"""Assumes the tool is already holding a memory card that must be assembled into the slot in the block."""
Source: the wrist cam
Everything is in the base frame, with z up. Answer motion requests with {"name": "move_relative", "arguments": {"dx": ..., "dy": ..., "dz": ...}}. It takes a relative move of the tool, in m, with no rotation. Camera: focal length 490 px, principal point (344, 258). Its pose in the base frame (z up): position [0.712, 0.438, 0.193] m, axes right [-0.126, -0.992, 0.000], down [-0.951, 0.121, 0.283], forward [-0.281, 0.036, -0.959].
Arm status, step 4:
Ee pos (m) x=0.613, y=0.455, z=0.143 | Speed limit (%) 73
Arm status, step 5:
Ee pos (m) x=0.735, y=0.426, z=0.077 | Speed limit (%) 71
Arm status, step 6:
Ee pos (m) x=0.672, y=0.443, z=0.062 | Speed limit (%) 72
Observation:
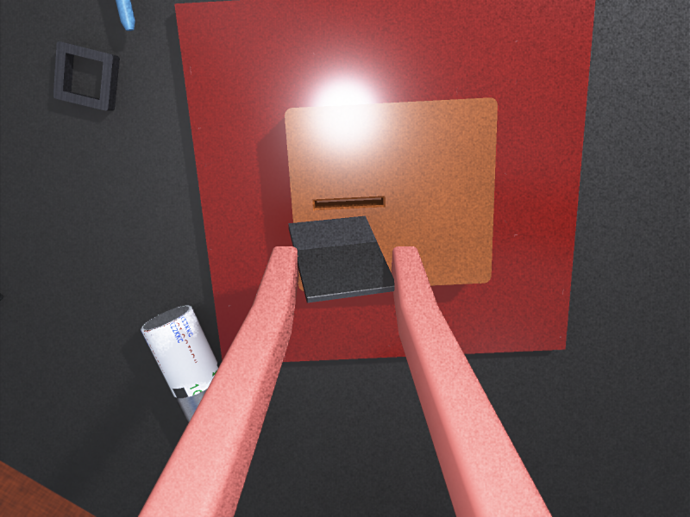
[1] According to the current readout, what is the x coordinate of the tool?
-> 0.672
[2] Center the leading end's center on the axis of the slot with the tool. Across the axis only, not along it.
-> {"name": "move_relative", "arguments": {"dx": 0.000, "dy": -0.007, "dz": 0.000}}
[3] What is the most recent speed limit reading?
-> 72%
